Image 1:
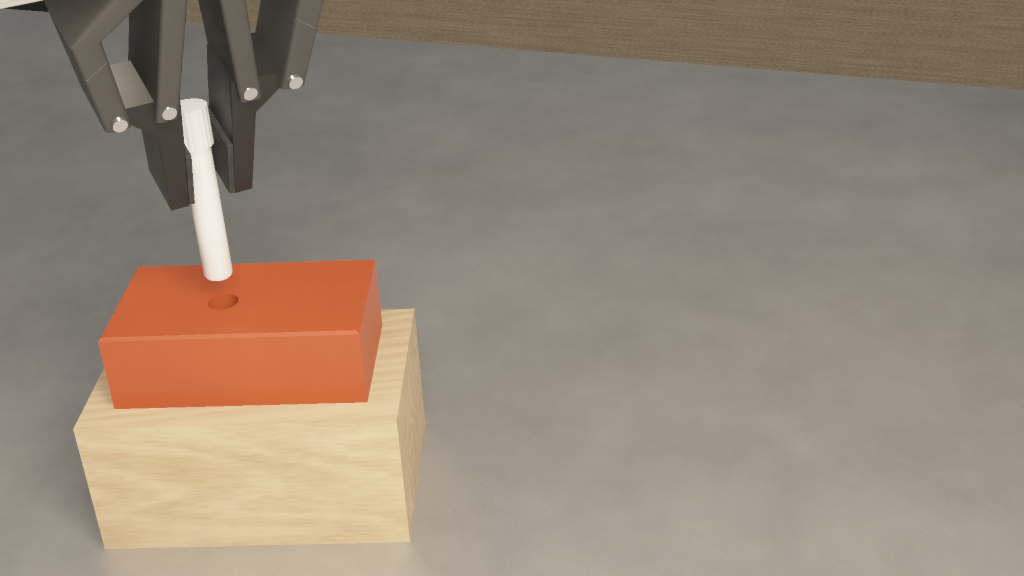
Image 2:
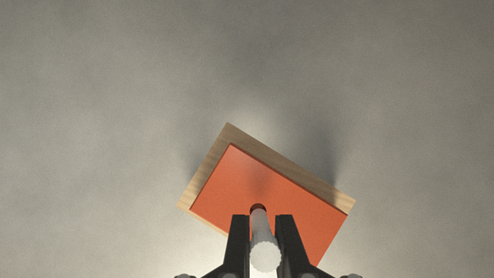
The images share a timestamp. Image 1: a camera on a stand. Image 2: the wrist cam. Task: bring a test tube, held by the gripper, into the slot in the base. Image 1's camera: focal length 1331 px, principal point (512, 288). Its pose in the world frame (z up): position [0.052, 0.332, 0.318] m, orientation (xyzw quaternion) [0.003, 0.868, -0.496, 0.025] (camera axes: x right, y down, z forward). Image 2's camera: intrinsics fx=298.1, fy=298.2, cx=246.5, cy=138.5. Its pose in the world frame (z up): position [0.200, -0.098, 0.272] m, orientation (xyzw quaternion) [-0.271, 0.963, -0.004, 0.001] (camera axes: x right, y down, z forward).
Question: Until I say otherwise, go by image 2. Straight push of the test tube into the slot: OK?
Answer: Yes. It's lined up and straight, so slide it straight in.
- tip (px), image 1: (218, 274)
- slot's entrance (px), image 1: (223, 301)
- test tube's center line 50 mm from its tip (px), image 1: (194, 142)
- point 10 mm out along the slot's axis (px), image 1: (218, 276)
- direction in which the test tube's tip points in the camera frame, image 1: [0.05, 0.86, 0.51]
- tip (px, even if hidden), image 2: (258, 216)
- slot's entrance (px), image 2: (258, 211)
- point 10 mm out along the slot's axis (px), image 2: (258, 215)
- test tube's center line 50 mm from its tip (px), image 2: (263, 245)
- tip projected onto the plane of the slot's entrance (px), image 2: (258, 211)
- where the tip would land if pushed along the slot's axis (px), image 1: (223, 301)
